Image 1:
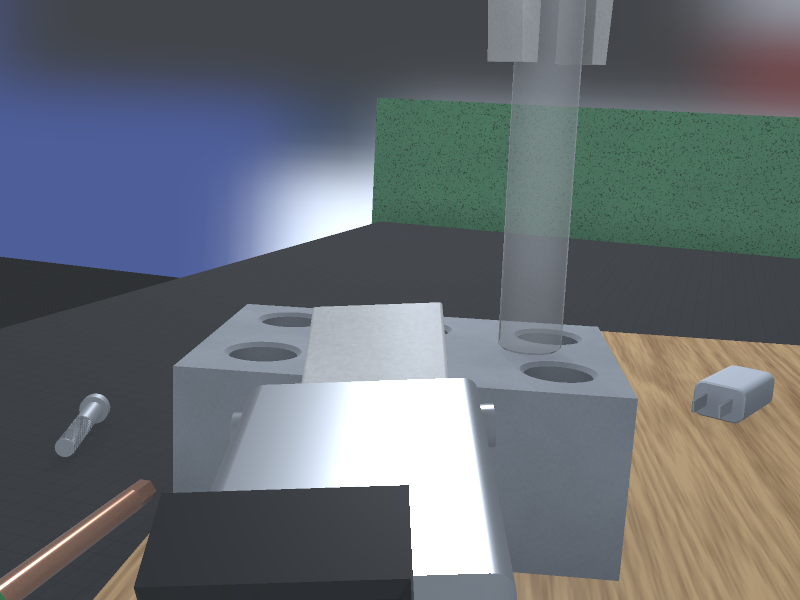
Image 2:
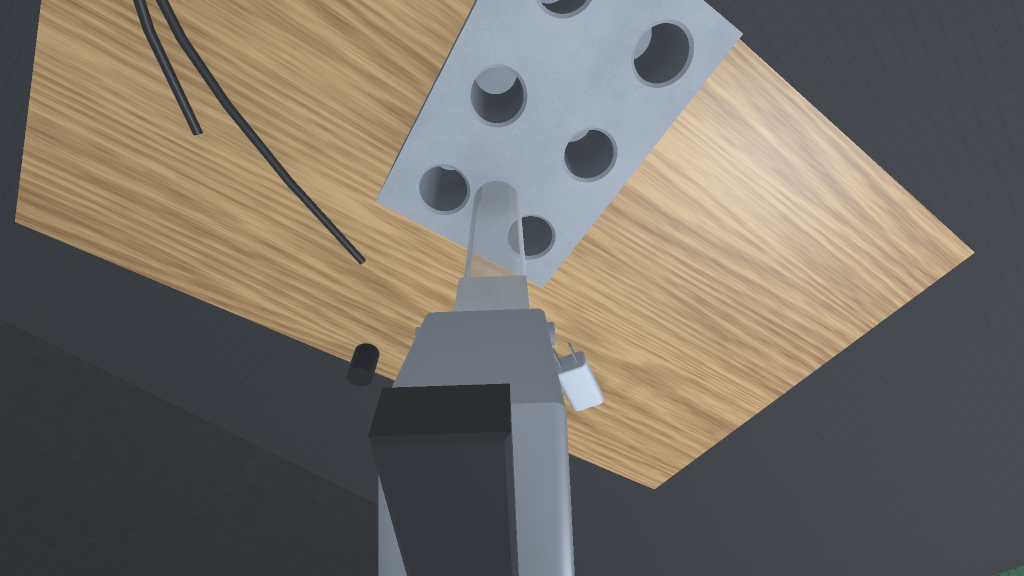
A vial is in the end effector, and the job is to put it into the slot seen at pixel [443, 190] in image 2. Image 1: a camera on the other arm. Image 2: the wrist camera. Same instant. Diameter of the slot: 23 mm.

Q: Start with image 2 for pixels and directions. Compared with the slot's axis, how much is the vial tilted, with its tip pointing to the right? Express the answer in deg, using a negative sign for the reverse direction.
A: 2
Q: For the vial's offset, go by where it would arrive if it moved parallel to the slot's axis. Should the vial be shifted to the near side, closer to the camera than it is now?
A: Yes
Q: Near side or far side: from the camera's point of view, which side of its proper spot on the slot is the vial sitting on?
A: Far side
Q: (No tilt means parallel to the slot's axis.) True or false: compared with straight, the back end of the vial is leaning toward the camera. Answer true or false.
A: true
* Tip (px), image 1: (529, 346)
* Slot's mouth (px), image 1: (558, 371)
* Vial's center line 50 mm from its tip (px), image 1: (538, 207)
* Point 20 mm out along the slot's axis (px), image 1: (563, 312)
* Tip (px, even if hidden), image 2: (496, 202)
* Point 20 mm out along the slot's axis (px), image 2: (439, 208)
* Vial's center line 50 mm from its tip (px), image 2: (495, 251)
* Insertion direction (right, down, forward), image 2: [-0.03, -0.56, 0.83]
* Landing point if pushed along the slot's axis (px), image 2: (496, 201)
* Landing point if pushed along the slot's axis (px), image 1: (529, 351)
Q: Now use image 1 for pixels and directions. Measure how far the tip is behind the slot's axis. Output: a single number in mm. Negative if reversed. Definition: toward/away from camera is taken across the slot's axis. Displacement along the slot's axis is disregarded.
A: 24.0
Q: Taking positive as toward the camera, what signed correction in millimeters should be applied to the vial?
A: +24.0 mm
